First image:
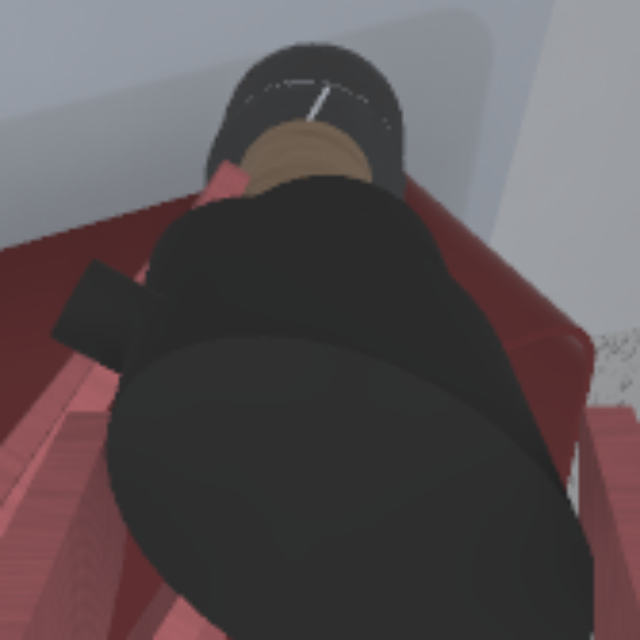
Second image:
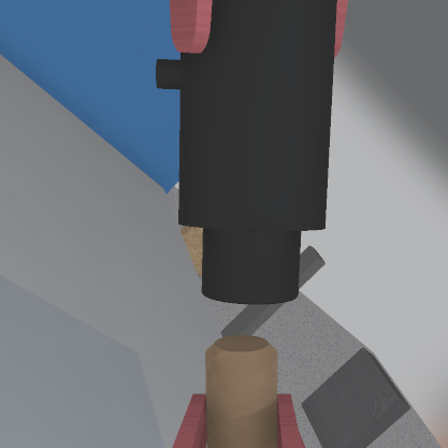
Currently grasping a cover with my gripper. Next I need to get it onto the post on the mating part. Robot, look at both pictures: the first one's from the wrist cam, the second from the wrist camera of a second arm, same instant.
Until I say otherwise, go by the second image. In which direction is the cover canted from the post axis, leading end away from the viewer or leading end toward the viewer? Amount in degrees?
2° toward

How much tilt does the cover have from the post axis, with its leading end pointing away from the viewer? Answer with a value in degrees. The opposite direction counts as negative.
-2

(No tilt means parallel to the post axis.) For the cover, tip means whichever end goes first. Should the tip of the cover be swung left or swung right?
It should be swung right.

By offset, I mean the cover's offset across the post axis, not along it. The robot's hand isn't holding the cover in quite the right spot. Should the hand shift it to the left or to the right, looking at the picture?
It should shift it to the left.

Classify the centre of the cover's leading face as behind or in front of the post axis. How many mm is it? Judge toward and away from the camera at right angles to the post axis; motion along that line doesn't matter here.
4.5 mm behind

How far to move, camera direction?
4.5 mm toward the camera.
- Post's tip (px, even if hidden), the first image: [284, 301]
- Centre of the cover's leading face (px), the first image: [325, 294]
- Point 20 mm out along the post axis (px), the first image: [273, 360]
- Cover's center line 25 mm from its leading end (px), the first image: [335, 368]
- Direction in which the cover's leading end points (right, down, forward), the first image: [-0.05, -0.09, 0.99]
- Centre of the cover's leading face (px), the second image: [250, 294]
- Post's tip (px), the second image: [241, 343]
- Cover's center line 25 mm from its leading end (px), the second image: [253, 177]
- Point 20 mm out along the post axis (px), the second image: [241, 250]
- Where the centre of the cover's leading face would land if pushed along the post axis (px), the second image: [250, 336]
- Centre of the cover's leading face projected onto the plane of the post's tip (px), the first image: [328, 269]

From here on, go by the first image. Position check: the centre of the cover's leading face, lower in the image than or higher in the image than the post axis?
Higher
